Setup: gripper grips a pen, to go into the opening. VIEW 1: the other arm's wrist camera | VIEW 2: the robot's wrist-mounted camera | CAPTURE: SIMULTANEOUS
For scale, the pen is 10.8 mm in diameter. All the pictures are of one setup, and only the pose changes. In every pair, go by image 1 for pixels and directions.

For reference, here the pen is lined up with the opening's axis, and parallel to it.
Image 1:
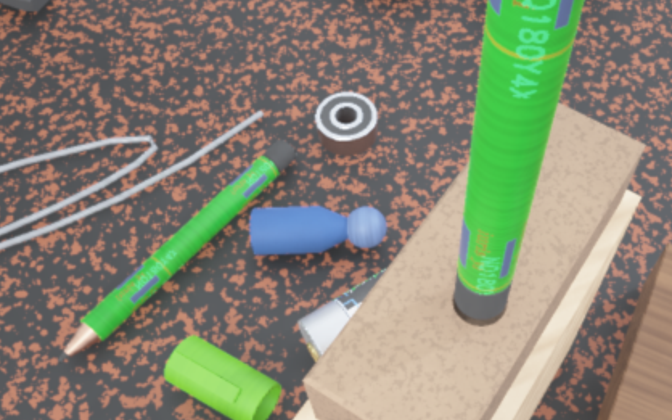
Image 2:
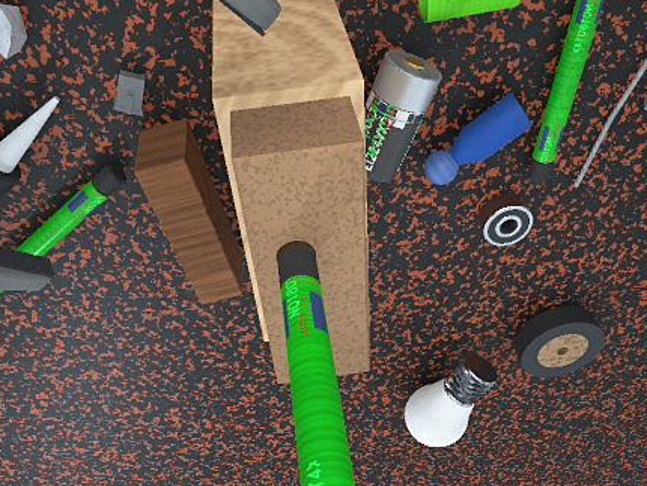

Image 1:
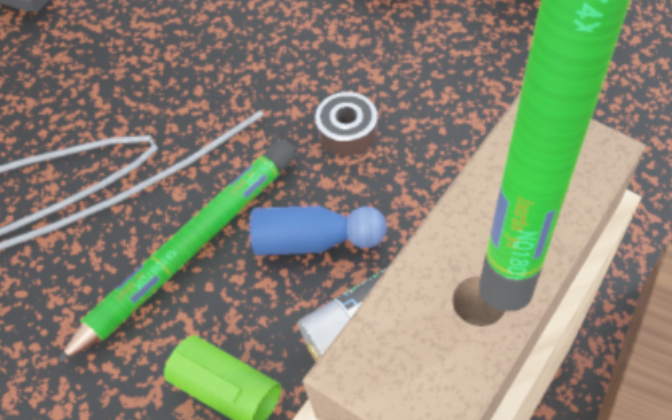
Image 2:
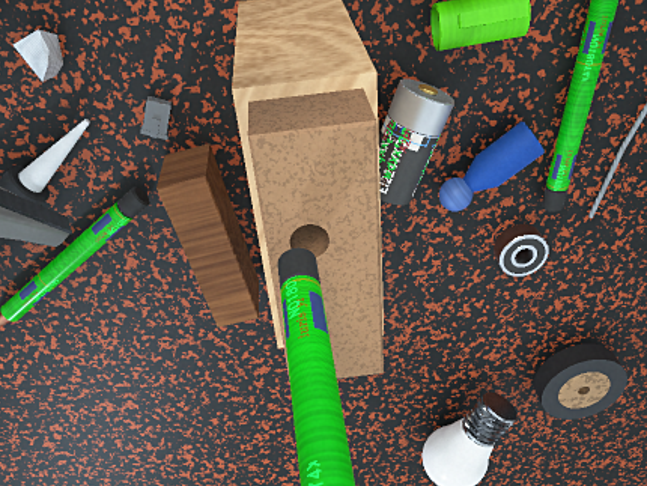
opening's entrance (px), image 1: (479, 300)
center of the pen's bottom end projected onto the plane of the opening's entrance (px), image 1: (502, 304)
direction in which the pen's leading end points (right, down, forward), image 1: [-0.09, 0.61, 0.79]

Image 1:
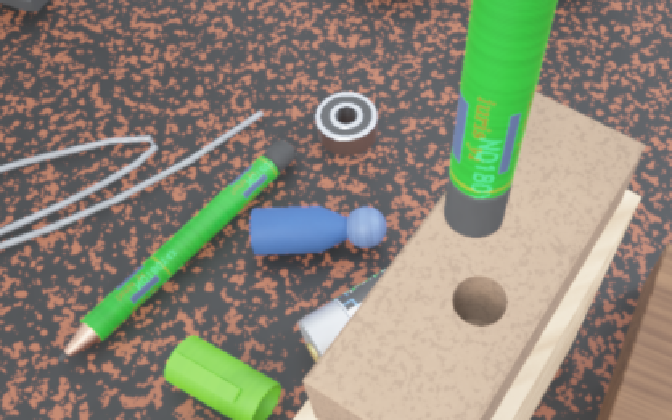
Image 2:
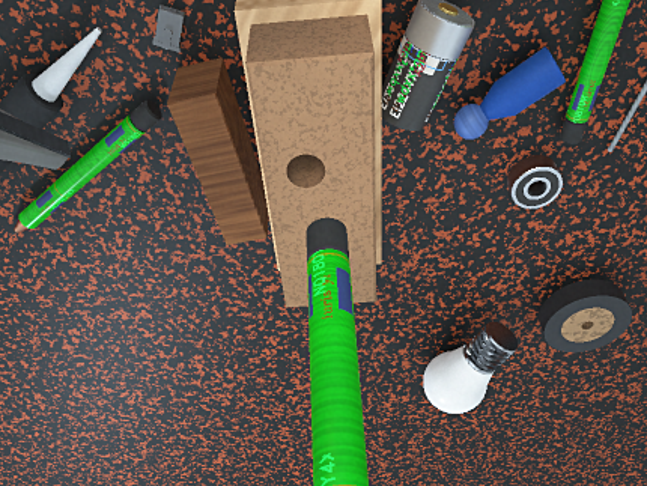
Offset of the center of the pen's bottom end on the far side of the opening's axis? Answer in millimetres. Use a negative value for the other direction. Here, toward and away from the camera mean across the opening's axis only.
4.2
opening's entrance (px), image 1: (479, 300)
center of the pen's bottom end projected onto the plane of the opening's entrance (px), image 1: (464, 279)
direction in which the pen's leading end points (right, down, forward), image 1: [-0.09, 0.59, 0.80]

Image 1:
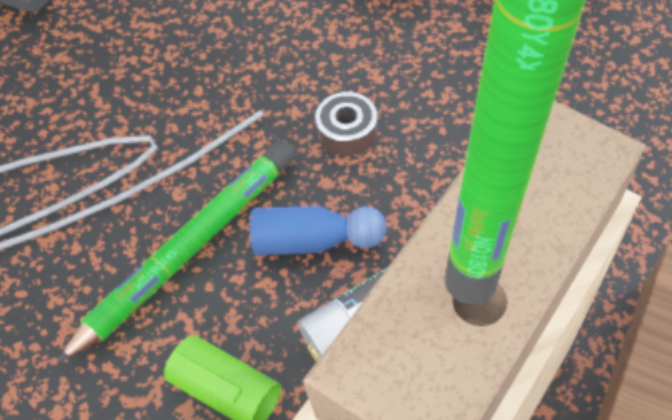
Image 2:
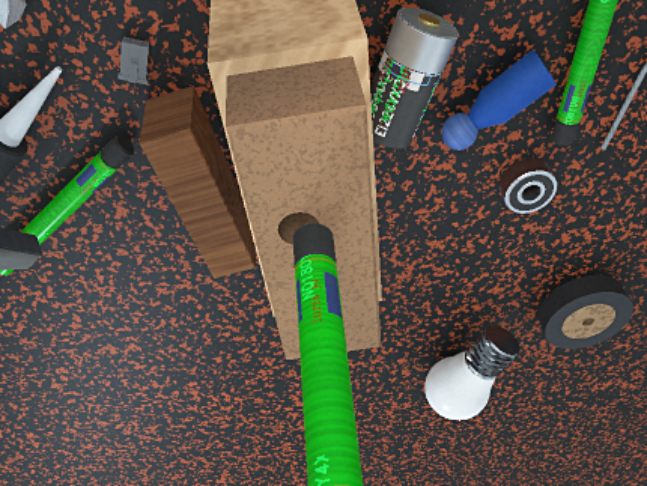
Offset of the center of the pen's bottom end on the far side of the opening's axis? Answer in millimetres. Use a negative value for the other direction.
2.8
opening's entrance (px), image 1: (479, 300)
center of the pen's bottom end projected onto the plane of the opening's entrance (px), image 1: (469, 286)
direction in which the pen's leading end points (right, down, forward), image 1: [-0.09, 0.54, 0.84]

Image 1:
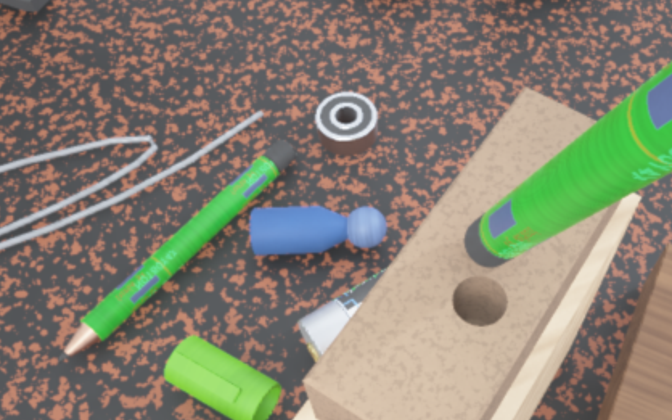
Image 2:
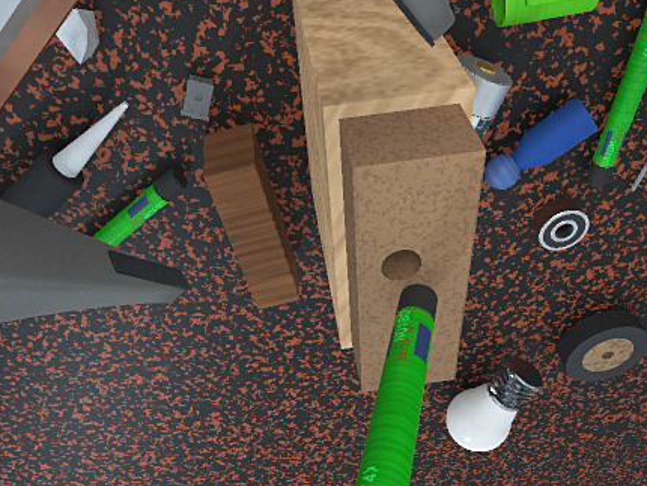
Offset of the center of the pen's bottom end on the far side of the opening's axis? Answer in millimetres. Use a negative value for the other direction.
12.6
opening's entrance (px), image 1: (479, 300)
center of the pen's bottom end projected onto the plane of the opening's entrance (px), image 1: (486, 247)
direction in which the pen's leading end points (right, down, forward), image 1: [-0.25, 0.22, 0.94]
